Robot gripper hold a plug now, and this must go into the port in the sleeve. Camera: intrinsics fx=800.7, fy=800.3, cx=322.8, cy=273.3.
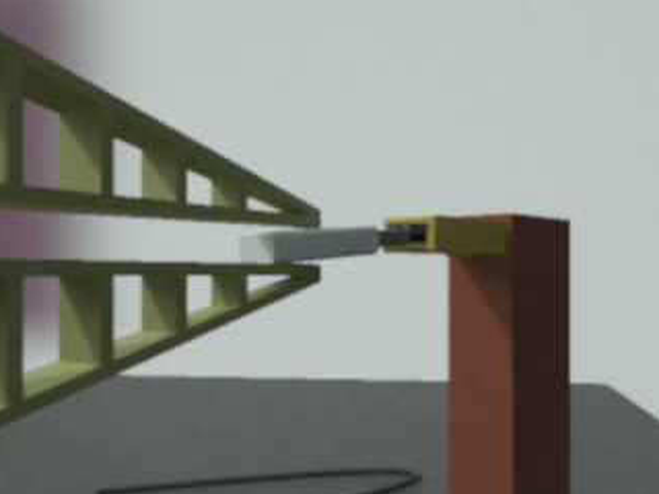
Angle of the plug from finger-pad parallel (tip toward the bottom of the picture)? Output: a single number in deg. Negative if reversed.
-5

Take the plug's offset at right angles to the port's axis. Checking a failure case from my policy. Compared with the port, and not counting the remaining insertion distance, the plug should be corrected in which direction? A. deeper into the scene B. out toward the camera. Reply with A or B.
B

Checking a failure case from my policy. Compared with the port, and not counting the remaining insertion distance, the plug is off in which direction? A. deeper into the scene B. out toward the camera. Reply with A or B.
A

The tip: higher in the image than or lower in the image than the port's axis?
lower

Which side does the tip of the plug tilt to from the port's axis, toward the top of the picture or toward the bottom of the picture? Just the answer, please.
up

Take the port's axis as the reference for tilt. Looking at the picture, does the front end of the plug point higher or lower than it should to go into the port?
higher

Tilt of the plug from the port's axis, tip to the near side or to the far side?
near side

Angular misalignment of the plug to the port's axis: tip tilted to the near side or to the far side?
near side

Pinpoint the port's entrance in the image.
x=407, y=234

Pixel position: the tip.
x=393, y=237

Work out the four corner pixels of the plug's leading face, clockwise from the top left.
x=377, y=229, x=409, y=227, x=410, y=245, x=378, y=246

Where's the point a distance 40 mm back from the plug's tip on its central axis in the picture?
x=268, y=247

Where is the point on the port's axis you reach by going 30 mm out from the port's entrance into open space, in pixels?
x=333, y=229

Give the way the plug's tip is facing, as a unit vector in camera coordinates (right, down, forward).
[0.77, -0.09, 0.63]

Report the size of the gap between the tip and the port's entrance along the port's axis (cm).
0.25 cm

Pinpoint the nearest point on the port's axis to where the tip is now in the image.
x=402, y=233

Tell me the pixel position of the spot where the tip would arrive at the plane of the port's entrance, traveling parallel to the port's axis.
x=399, y=237
